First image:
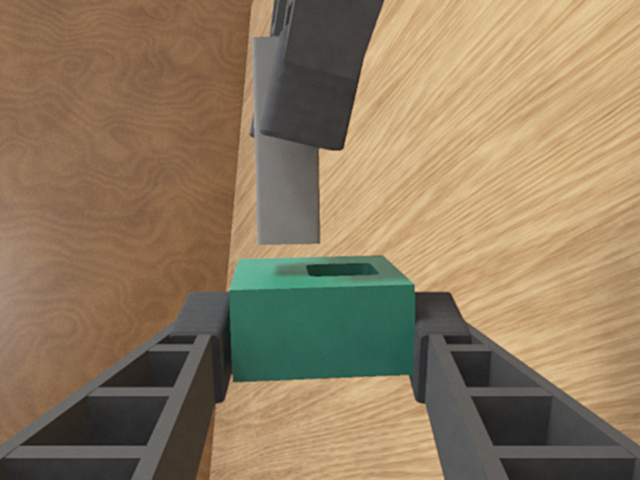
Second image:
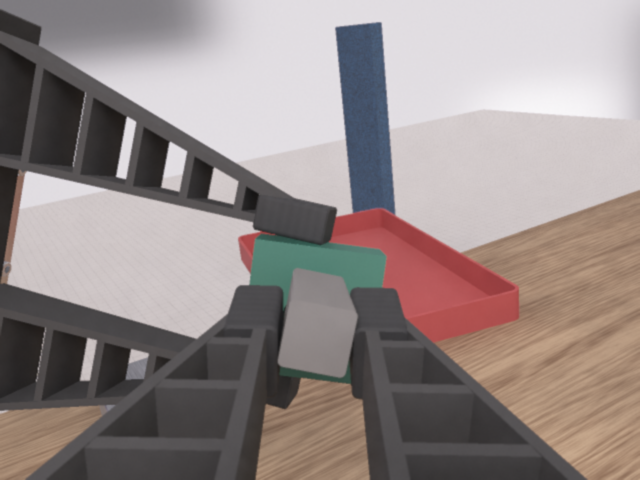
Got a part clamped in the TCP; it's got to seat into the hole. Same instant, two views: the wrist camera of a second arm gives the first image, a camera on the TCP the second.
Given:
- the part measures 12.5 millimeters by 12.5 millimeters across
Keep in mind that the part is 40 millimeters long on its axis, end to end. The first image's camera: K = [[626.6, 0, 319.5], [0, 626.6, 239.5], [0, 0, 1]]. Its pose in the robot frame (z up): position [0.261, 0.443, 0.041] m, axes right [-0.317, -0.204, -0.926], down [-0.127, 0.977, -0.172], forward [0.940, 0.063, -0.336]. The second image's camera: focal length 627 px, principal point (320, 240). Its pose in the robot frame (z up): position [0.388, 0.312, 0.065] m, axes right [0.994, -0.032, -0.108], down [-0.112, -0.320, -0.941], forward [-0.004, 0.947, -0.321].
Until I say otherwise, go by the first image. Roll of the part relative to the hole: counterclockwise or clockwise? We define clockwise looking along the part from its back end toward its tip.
Clockwise
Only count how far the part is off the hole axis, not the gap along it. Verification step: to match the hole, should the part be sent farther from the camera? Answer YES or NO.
YES
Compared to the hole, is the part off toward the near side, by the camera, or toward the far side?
Toward the near side, 1 mm.
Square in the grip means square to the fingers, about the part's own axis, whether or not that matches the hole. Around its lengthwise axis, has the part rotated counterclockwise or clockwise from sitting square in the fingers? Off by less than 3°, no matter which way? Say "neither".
Clockwise
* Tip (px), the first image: (290, 240)
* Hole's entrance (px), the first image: (341, 269)
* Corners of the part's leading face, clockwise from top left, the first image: (262, 237), (320, 236), (320, 244), (256, 245)
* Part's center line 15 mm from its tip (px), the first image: (288, 167)
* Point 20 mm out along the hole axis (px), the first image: (340, 173)
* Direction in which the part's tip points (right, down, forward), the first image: [0.02, 0.99, 0.12]
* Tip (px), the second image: (314, 297)
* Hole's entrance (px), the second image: (308, 333)
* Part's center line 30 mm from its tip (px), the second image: (316, 326)
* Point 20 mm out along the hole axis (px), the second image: (307, 354)
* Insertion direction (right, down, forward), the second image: [-0.01, -0.09, 1.00]
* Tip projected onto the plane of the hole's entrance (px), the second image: (314, 292)
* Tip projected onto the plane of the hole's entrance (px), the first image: (290, 270)
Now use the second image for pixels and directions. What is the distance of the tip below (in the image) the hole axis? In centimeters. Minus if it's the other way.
-1.0
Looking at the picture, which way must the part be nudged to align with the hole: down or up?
Down
